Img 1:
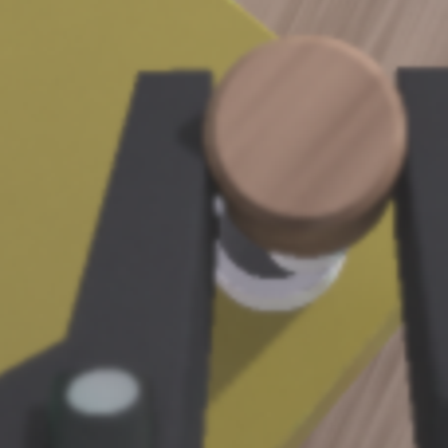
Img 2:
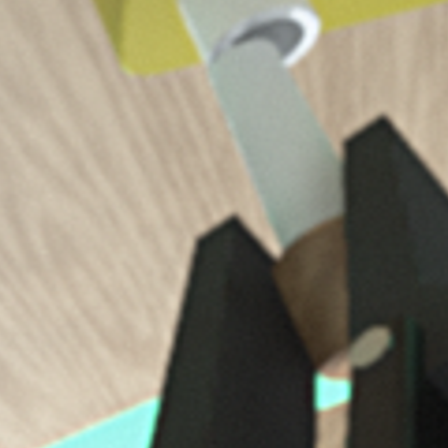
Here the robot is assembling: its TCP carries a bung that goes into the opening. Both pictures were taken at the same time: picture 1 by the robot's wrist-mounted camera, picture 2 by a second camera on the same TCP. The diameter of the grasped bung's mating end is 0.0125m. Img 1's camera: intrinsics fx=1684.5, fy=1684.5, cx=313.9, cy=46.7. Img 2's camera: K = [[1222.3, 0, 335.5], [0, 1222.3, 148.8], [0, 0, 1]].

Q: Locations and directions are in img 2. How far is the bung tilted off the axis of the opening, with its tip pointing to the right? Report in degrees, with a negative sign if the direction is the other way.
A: -0.5
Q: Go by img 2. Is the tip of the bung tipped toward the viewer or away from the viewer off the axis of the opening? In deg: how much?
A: 1.1° toward
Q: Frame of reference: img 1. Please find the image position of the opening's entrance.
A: (272, 223)
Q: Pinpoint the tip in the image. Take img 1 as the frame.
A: (306, 227)
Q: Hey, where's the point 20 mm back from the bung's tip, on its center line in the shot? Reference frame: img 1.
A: (306, 191)
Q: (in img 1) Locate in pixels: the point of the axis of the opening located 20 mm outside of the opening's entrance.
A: (268, 190)
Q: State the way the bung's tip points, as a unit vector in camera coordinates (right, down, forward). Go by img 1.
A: [0.00, 0.29, 0.96]
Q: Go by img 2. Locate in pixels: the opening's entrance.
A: (264, 47)
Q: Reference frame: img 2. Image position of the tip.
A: (241, 62)
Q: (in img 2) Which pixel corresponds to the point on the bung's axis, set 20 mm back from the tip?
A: (299, 178)
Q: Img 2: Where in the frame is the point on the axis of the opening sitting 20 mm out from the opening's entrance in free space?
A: (322, 162)
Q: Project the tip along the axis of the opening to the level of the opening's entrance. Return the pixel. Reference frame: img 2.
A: (241, 60)
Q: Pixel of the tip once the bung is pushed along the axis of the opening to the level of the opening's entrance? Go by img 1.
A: (306, 227)
